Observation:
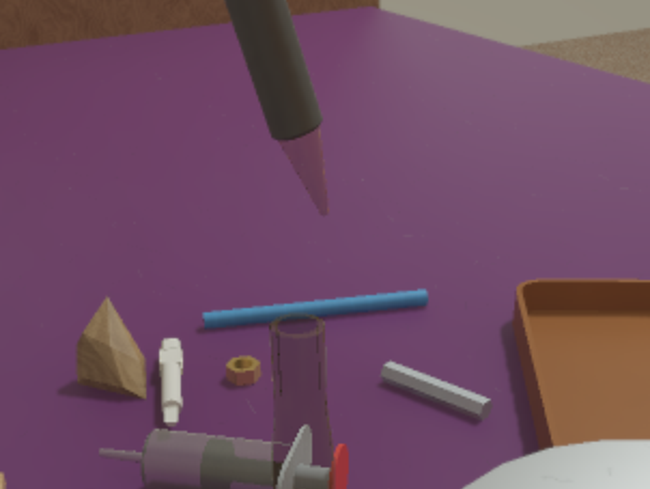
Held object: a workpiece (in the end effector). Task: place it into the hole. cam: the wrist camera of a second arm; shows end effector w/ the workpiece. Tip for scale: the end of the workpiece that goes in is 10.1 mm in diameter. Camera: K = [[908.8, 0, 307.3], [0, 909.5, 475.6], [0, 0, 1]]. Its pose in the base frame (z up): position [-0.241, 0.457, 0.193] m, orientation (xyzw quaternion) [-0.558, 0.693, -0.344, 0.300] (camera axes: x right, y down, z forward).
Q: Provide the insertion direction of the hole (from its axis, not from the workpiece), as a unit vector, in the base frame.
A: [0.00, 0.00, -1.00]
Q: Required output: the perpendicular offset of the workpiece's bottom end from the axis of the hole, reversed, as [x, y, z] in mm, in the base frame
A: [0.7, 7.8, 0.0]
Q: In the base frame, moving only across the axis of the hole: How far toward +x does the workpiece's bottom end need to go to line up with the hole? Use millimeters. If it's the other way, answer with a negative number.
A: 0.7
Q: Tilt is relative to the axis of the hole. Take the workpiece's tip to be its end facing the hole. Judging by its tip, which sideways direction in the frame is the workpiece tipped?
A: Right
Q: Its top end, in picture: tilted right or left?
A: left
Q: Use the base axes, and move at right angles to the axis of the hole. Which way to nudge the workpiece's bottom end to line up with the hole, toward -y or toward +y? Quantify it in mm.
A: +y, 7.8 mm
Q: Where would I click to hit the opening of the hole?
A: x=297, y=324
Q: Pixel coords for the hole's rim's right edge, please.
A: x=317, y=323
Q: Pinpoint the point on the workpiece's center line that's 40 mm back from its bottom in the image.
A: x=268, y=41
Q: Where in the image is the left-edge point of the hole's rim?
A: x=276, y=325
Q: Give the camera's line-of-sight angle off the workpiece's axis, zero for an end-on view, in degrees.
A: 71 degrees
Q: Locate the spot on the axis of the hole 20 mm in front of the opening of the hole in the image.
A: x=294, y=250
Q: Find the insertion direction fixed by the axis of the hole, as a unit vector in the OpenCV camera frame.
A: [0.03, 0.81, 0.58]
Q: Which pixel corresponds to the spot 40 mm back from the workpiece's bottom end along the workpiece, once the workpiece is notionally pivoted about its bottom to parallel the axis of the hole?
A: x=321, y=30
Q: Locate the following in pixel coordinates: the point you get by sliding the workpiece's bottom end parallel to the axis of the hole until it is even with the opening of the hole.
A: x=327, y=322
